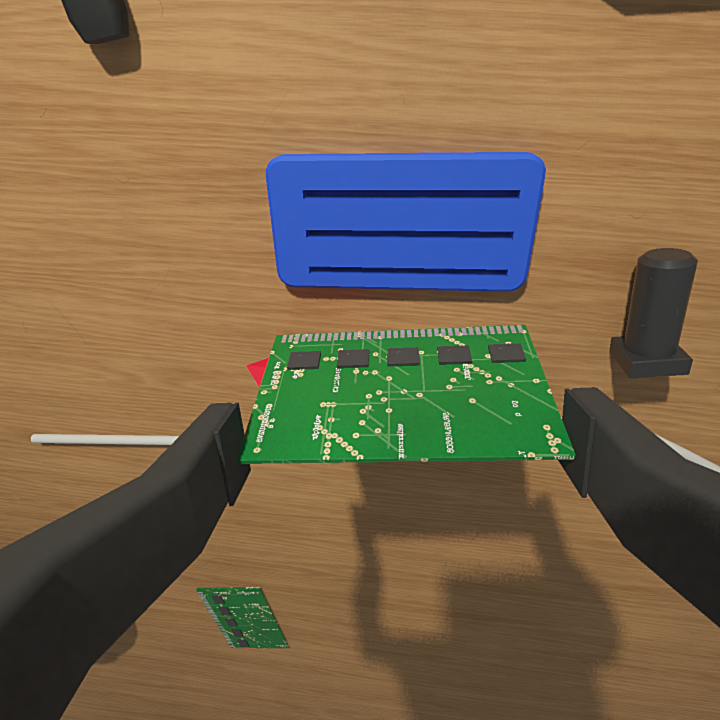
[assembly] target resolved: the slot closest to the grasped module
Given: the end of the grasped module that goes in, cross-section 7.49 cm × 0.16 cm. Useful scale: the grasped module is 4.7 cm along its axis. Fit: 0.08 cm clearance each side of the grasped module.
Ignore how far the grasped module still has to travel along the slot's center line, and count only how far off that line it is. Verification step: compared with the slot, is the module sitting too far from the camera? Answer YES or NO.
YES

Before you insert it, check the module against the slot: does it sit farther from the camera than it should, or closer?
Farther

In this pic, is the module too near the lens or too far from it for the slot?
Too far

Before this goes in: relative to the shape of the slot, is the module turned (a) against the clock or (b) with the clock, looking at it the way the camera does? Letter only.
a

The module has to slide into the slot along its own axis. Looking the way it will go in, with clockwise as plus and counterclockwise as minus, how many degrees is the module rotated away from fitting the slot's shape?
-3.4°

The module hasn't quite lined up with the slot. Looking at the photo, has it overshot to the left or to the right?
It has overshot to the left.

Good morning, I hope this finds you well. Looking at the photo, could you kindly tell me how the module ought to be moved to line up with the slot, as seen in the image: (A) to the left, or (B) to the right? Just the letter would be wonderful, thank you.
B

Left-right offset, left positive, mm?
1.7 mm

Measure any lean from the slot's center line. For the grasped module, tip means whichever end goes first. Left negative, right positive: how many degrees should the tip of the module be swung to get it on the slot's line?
2.9°

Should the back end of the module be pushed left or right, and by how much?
Left, 2.9°

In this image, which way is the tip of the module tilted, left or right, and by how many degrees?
Left, 2.9 degrees

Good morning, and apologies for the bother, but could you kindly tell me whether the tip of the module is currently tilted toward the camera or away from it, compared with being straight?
Toward

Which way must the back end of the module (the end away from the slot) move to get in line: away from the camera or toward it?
Toward it

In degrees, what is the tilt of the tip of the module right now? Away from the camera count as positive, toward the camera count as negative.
-9.7°
